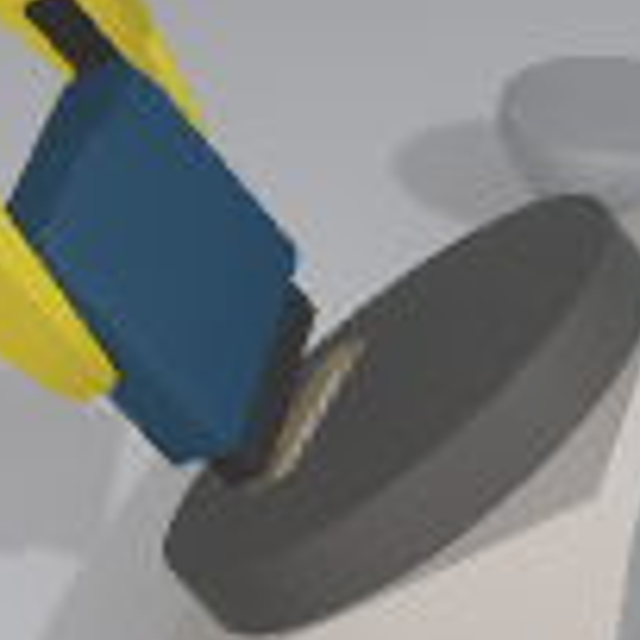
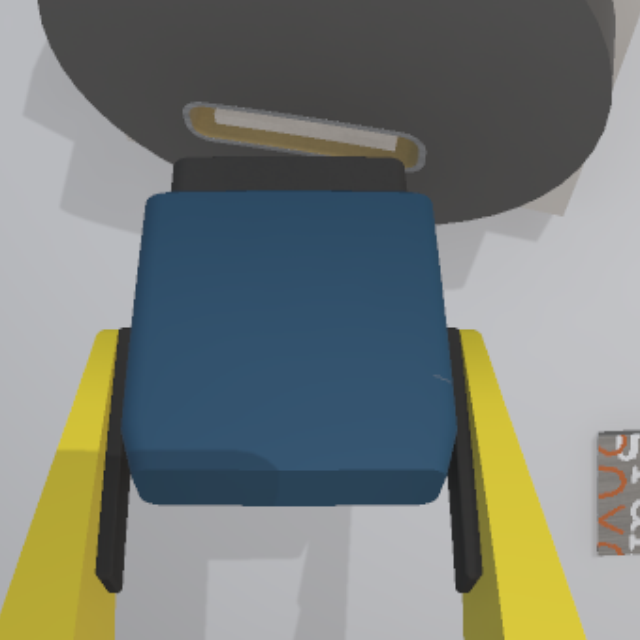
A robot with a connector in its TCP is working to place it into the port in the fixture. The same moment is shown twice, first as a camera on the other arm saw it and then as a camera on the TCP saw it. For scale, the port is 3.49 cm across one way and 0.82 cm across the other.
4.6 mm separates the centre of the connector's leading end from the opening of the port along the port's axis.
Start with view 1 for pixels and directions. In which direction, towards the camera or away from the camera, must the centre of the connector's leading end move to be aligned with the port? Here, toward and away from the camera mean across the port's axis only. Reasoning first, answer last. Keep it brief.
View 1: leading end at (274,394), port at (308,412)
View 2: leading end at (289,172), port at (302,136)
Let g be the gap along the axis, d the offset away from view 1's camera, and s the offset to the right in view 1
s ≈ -2.1 mm
In view 1 it looks 5.2 mm out along the axis: 0.96 g + 0.26 d = 5.2
In view 2 it looks -0.4 mm across the axis (right is positive): -0.64 d - 0.77 s = -0.4
Solving: g = 4.6 mm, d = 3.2 mm
Answer: towards
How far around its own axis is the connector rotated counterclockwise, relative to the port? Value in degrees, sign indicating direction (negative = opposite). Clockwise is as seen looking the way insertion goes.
-3
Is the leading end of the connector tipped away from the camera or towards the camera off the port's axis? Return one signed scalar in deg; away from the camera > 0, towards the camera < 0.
17
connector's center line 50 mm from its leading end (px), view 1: (57,154)
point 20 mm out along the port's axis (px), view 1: (219,308)
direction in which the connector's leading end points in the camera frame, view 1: [0.60, 0.65, 0.47]
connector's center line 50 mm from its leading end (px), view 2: (289,485)
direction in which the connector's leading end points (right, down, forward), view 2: [0.00, -0.89, 0.46]
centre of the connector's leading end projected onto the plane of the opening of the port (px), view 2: (296,148)
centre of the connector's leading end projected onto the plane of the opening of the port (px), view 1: (294,417)
